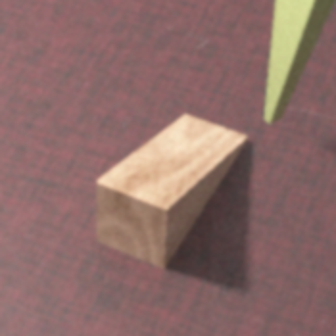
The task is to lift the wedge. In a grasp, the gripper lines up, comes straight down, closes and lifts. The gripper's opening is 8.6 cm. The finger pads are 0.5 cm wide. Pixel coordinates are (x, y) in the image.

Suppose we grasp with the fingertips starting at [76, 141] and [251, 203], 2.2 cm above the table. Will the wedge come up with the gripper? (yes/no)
yes
